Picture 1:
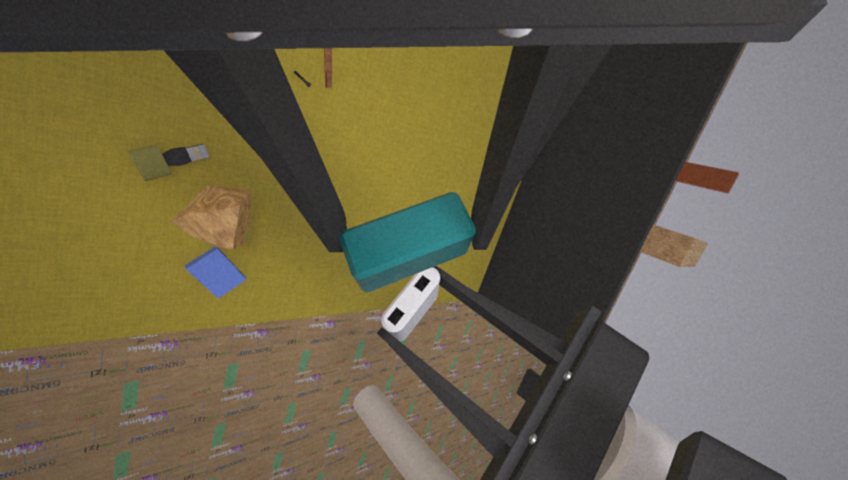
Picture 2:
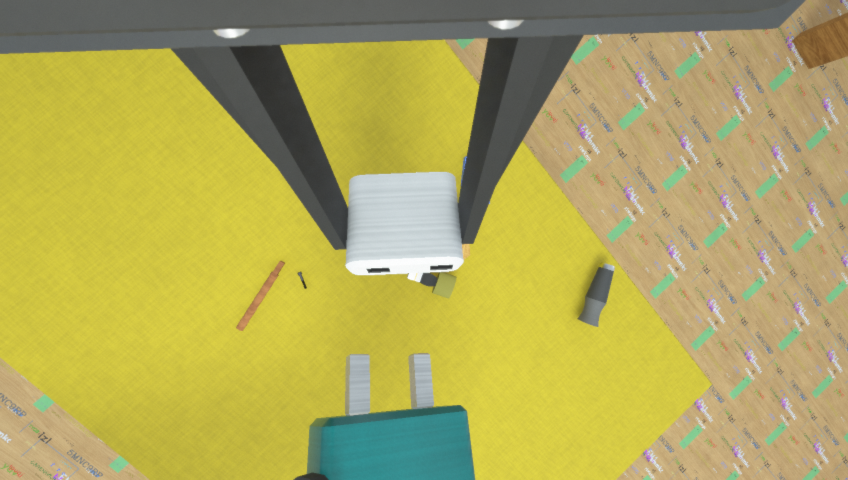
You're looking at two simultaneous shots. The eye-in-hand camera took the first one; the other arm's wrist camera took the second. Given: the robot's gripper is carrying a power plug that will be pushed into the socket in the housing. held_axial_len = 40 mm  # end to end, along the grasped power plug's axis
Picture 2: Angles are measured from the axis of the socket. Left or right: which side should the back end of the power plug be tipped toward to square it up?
Left

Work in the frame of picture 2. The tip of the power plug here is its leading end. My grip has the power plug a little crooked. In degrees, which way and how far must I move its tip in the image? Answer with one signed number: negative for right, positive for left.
-1.7°

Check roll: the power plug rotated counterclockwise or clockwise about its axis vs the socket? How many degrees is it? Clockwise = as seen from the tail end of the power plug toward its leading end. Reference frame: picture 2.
29.7° clockwise

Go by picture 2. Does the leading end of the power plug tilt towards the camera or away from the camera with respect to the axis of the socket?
Away

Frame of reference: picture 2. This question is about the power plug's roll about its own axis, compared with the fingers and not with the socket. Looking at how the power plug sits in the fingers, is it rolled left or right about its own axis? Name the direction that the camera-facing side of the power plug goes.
Left

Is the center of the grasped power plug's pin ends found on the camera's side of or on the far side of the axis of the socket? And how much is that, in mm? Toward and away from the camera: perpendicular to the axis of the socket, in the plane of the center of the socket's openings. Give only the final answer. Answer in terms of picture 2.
5 mm to the far side

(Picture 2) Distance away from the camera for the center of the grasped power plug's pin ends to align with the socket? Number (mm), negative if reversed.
-5
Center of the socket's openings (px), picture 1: [409, 299]
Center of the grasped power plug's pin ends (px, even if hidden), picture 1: [410, 265]
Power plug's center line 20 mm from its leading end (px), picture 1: [409, 250]
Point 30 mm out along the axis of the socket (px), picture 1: [406, 282]
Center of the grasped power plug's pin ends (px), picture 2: [389, 354]
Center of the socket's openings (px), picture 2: [410, 269]
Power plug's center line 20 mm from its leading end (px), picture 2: [392, 423]
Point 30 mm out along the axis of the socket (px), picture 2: [413, 359]
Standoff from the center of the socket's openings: 28 mm
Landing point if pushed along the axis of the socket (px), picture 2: [389, 273]
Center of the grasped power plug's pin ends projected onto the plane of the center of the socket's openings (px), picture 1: [412, 283]
